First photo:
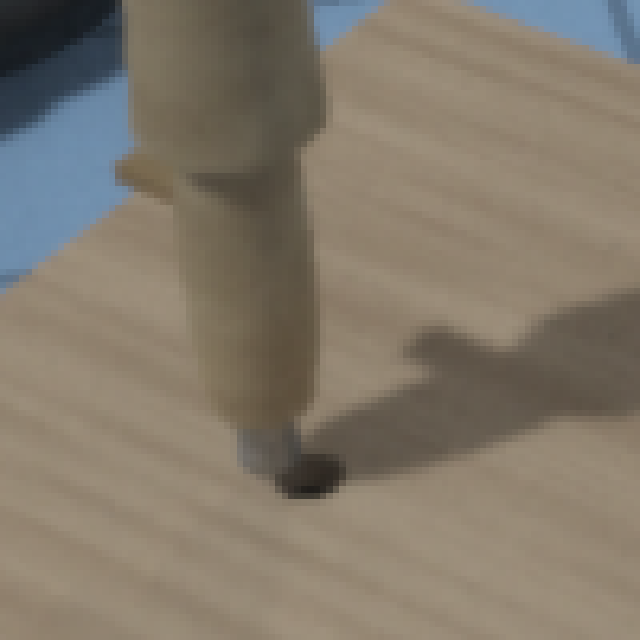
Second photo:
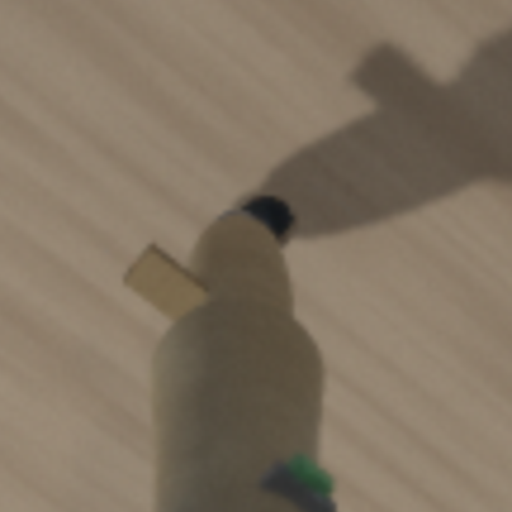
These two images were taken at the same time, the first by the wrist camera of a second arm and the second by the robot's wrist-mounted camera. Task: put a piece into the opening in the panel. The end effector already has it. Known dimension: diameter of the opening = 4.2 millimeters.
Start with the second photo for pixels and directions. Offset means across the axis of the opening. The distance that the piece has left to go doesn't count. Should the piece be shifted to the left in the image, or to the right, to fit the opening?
It should be shifted to the right.
